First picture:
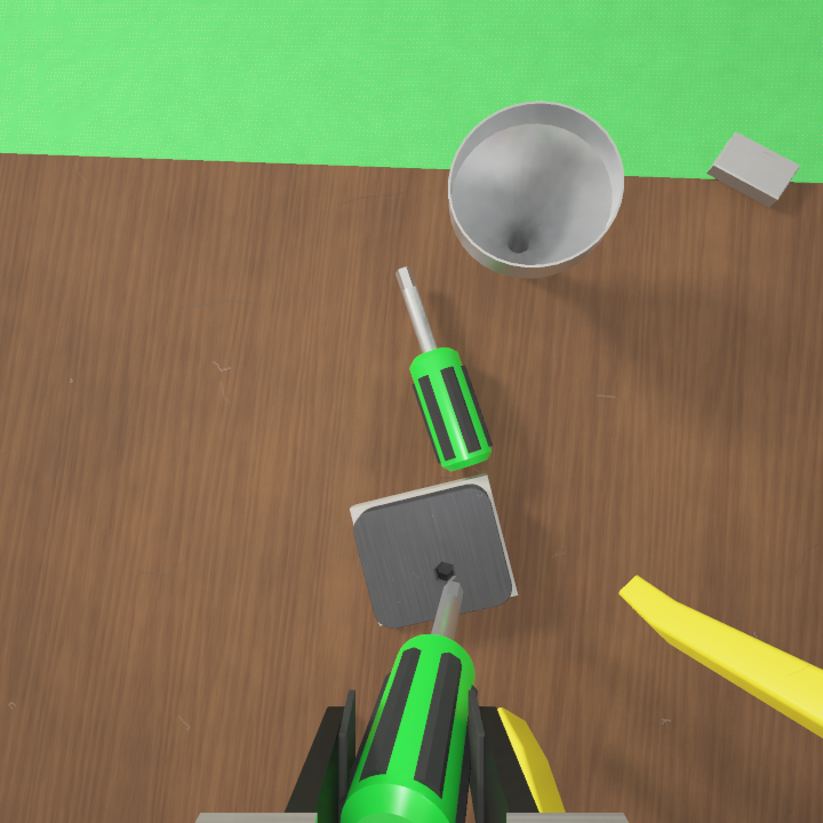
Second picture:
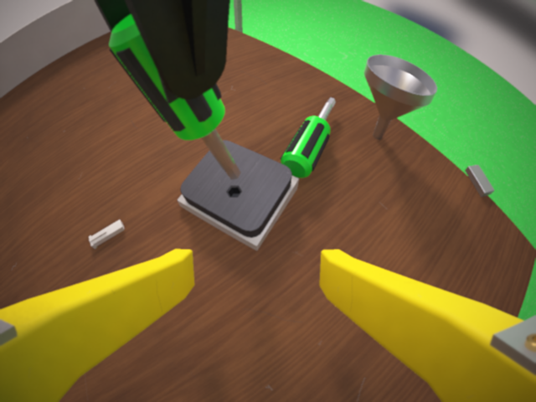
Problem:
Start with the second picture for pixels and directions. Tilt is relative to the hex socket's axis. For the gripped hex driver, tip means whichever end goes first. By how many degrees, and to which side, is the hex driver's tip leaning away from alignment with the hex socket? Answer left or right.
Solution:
12 degrees, right

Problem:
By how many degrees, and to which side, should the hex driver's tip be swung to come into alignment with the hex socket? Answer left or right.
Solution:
12 degrees, left

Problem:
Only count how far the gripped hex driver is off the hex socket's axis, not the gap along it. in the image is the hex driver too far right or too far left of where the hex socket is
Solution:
too far right

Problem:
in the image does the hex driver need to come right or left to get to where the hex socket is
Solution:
left

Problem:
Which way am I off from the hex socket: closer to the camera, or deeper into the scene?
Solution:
Closer to the camera.

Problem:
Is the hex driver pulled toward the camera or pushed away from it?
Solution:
pulled

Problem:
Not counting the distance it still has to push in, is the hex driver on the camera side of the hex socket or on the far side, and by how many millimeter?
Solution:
On the camera side, 2.5 mm.

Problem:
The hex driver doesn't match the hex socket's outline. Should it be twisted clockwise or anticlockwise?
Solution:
clockwise

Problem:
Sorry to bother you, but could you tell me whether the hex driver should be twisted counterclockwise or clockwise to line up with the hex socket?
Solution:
Clockwise

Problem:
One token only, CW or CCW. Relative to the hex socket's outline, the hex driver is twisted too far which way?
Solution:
CCW
